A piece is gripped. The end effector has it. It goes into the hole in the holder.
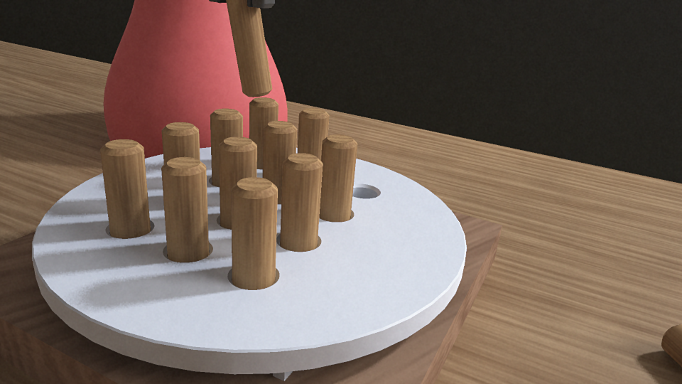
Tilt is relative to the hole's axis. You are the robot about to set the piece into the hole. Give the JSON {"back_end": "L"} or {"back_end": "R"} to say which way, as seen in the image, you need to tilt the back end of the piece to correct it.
{"back_end": "R"}
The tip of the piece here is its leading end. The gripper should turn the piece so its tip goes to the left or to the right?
So the tip goes to the left.
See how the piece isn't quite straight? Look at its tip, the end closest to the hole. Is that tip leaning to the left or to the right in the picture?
Right
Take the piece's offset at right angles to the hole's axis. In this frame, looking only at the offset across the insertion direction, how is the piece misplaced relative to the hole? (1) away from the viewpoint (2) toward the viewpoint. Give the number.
1
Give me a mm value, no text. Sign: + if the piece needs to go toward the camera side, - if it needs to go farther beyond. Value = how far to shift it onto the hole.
17.7
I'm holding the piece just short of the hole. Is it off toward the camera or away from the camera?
It's off away from the camera.
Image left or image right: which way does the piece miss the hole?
Image left
